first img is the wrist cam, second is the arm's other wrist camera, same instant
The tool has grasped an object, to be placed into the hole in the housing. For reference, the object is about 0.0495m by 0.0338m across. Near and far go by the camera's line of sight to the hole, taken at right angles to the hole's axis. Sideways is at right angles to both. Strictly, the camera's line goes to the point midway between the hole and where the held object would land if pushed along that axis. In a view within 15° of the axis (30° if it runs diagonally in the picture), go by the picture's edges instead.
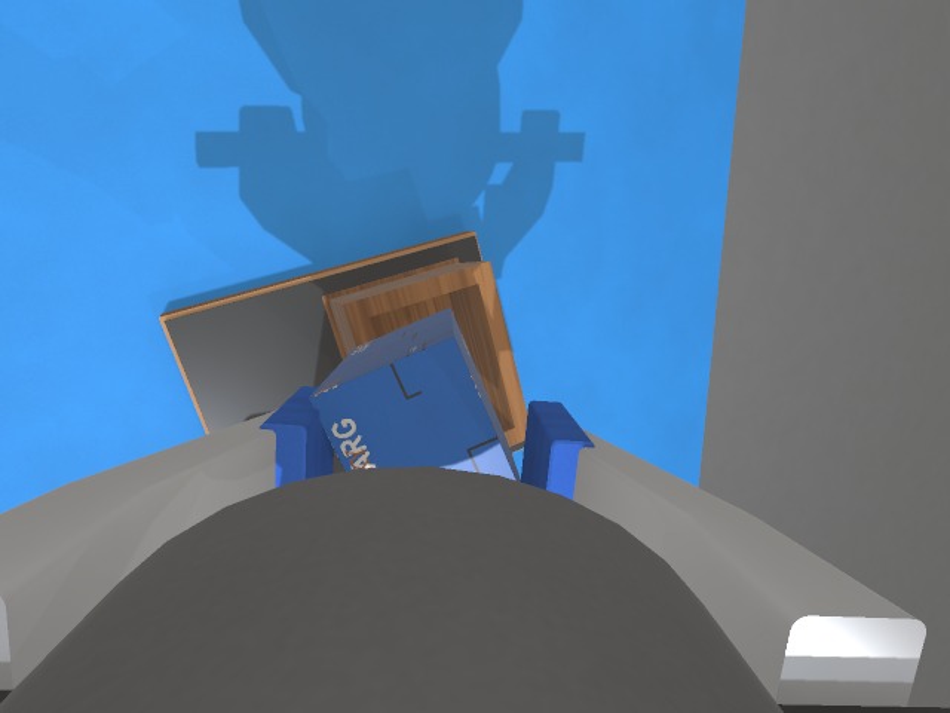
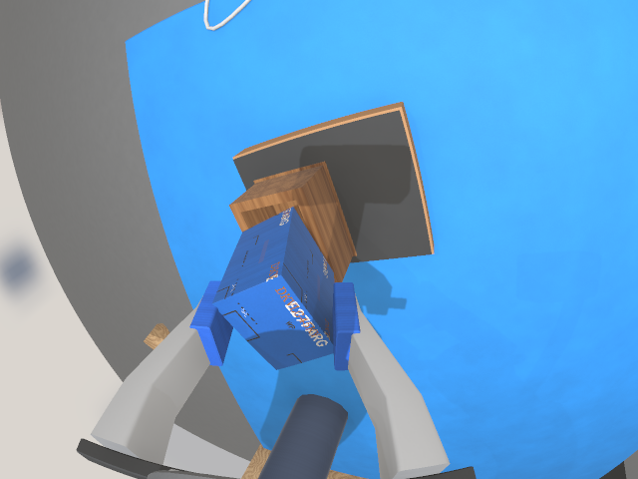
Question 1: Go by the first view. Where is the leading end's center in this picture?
(432, 394)
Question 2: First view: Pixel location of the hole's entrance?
(446, 376)
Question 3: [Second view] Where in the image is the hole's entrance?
(284, 246)
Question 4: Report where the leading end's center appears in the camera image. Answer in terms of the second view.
(289, 252)
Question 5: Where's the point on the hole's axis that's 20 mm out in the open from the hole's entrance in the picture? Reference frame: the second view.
(270, 265)
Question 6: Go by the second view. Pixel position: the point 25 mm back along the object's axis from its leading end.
(285, 278)
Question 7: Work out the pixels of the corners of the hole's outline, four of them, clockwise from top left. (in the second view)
(240, 212), (296, 200), (328, 279), (275, 282)
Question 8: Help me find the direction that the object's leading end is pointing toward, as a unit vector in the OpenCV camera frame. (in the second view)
[0.00, -0.50, 0.87]
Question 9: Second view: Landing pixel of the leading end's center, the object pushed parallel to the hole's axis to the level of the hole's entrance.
(296, 242)
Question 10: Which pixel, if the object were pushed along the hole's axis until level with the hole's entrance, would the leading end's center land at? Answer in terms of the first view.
(423, 388)
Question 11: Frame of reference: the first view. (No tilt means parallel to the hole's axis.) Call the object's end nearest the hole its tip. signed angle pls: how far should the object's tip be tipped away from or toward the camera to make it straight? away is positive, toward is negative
-15°
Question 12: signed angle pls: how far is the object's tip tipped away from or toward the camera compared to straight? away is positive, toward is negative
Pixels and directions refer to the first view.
+15°
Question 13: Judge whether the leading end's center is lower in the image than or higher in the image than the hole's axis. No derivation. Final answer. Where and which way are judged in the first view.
lower
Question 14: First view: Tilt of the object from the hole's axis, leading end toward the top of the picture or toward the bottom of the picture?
up
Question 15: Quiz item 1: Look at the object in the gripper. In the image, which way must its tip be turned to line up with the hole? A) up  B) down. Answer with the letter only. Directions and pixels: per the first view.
B
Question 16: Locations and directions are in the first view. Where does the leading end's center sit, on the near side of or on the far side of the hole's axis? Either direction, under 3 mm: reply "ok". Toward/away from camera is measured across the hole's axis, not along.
near side
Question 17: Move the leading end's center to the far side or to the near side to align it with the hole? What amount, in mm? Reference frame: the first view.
5.3 mm to the far side
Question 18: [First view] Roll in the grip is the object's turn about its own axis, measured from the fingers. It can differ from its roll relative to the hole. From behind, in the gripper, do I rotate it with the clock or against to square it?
with
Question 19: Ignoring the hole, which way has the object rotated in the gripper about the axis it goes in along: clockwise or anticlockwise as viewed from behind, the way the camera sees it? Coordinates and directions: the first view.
anticlockwise
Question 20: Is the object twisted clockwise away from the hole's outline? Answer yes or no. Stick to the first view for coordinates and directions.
No
